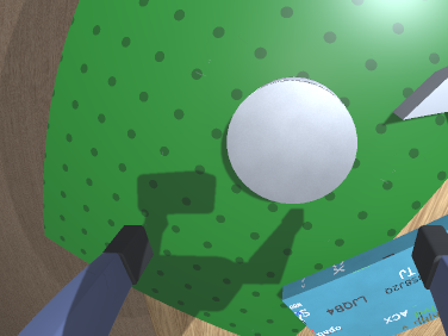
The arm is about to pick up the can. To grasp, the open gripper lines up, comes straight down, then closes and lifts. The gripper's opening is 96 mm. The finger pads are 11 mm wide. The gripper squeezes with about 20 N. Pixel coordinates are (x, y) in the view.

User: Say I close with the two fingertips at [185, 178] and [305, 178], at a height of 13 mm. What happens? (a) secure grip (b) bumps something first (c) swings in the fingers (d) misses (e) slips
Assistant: b
